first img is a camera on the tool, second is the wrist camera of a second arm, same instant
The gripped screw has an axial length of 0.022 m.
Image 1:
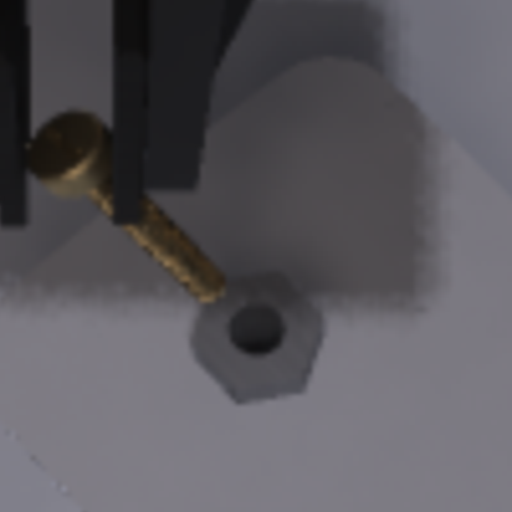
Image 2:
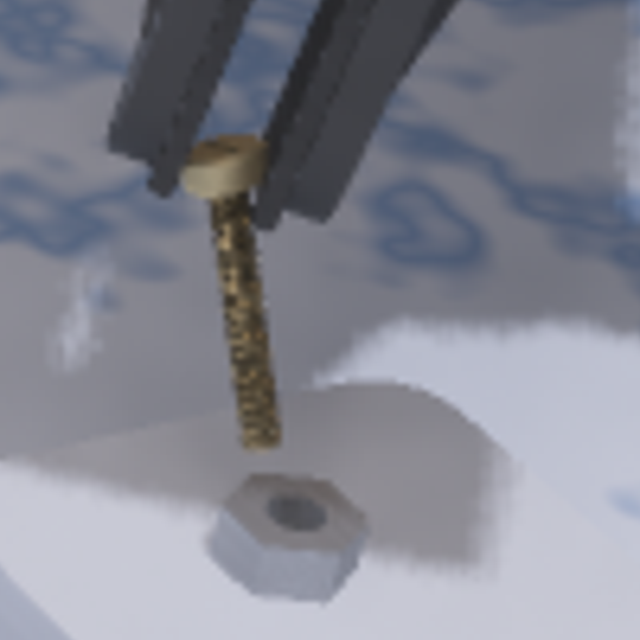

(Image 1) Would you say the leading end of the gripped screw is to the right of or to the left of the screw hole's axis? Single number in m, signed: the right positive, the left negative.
-0.0029
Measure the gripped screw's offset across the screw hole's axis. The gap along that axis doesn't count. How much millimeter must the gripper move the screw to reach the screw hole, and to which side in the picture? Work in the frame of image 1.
2.9 mm to the right
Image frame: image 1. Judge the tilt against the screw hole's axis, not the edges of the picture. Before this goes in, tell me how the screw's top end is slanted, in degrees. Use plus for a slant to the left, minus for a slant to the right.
+19°
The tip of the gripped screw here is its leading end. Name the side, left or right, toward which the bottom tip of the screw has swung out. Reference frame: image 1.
right
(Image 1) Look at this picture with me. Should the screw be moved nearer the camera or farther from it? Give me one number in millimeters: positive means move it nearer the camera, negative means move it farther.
+3.1 mm
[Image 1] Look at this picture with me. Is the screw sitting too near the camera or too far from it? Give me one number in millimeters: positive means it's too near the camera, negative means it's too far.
-3.1 mm
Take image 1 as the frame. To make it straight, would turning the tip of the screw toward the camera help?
No
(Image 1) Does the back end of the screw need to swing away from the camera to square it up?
No
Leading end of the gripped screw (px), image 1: (209, 286)
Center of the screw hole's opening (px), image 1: (256, 329)
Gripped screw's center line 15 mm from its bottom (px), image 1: (114, 193)
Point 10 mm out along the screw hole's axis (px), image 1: (250, 285)
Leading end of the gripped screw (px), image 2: (262, 444)
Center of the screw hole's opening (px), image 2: (296, 512)
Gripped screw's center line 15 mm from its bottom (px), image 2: (235, 244)
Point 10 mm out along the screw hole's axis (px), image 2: (330, 393)
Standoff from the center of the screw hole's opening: 0.0033 m
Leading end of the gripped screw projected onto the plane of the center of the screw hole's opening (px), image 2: (251, 483)
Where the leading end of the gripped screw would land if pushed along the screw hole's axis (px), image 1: (213, 300)
